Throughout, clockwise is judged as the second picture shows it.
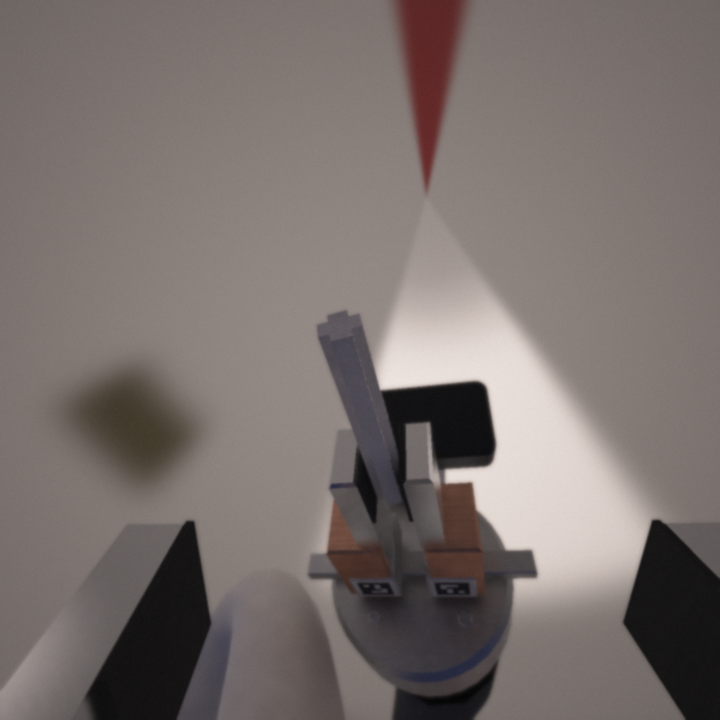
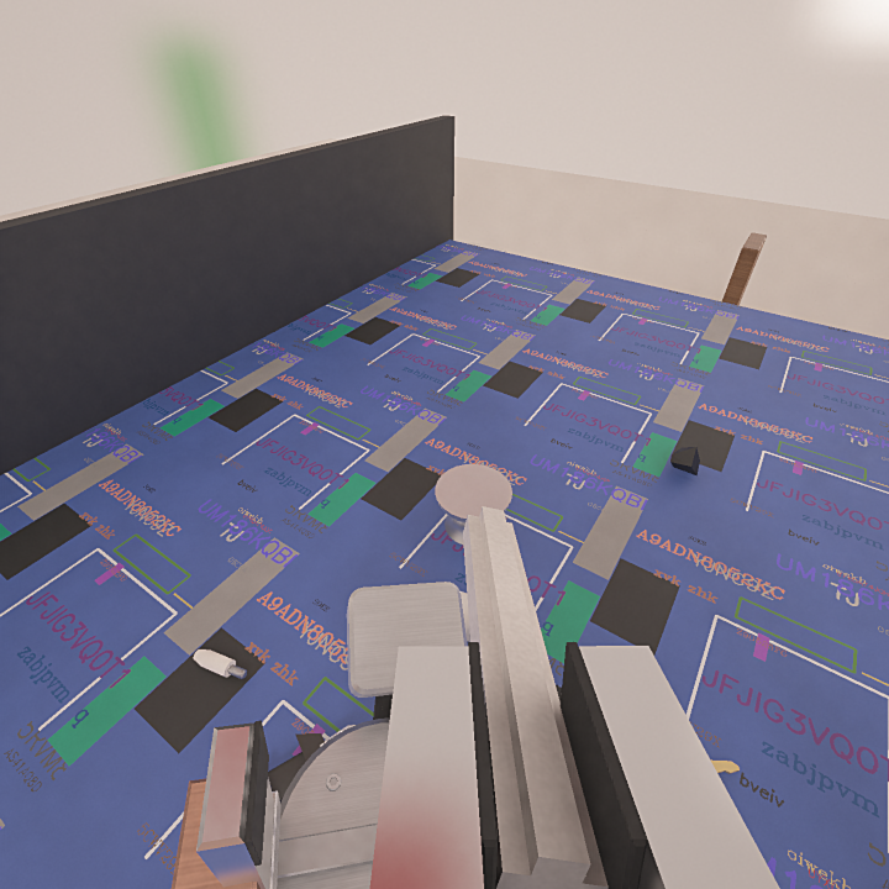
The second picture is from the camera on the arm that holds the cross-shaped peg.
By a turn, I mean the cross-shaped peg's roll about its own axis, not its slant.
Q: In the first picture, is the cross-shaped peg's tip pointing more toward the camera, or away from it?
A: Toward
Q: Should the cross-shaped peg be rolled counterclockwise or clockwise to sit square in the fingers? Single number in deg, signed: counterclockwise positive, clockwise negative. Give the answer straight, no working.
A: 12
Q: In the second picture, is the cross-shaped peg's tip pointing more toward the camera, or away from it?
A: Away
